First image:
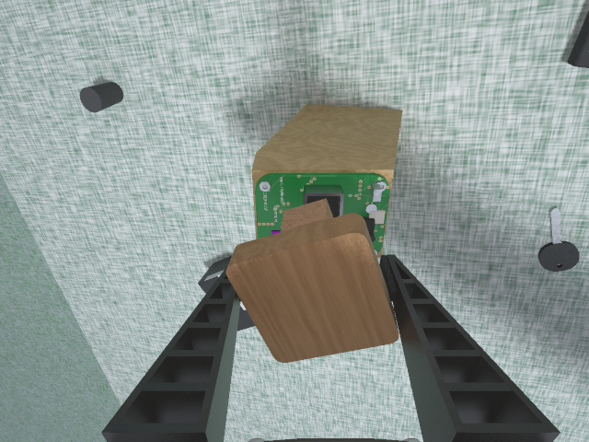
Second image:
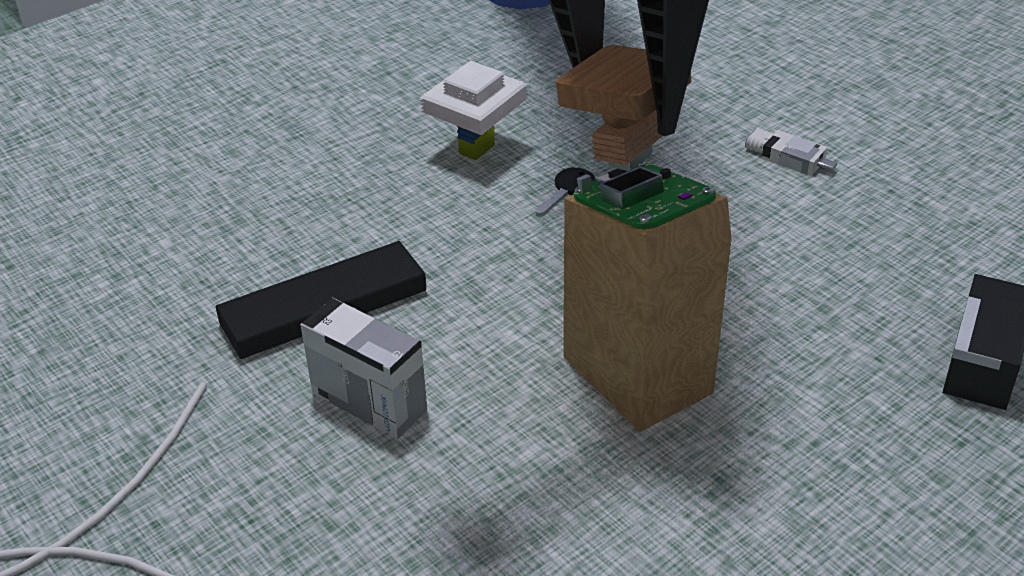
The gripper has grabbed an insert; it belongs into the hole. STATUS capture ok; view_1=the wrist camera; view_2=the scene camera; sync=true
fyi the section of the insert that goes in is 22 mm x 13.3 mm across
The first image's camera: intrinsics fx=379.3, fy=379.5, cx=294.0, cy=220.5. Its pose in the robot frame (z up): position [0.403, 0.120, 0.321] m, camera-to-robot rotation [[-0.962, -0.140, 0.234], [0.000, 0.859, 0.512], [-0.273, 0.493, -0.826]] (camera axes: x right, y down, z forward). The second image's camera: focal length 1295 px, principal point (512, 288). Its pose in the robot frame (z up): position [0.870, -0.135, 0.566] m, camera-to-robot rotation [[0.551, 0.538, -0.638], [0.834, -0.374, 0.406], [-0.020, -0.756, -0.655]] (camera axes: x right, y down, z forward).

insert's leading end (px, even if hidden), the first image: (319, 230)
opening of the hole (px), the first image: (322, 218)
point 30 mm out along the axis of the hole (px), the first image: (327, 252)
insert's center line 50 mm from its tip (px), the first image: (315, 302)
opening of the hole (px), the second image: (630, 179)
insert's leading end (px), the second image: (630, 160)
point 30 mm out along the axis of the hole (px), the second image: (623, 127)
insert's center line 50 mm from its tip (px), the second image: (623, 72)
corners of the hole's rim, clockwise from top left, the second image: (602, 183), (639, 167), (658, 175), (620, 191)
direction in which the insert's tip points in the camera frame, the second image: [0.12, 0.84, 0.52]
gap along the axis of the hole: 11.3 mm
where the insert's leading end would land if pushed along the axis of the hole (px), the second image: (633, 180)
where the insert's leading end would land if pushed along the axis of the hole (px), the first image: (318, 218)

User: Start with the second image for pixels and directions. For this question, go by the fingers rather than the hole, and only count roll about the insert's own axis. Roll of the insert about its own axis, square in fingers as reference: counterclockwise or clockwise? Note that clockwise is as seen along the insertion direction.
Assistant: counterclockwise

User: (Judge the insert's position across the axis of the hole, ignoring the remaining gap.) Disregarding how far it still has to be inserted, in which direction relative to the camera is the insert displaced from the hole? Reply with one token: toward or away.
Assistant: toward

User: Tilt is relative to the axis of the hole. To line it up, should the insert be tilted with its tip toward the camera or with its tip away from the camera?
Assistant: Tilt it 4.3° with its tip toward the camera.

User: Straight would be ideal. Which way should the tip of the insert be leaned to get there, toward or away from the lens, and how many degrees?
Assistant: Toward the lens, 4.3°

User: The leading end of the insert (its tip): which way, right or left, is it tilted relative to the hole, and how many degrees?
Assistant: Left, 2.8°

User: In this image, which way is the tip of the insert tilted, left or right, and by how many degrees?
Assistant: Left, 2.8 degrees

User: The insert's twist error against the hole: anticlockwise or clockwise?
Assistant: The twist error is anticlockwise.

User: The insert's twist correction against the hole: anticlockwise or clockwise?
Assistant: The twist correction is clockwise.

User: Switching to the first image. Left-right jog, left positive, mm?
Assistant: -2.3 mm

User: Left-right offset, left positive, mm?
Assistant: 2.3 mm
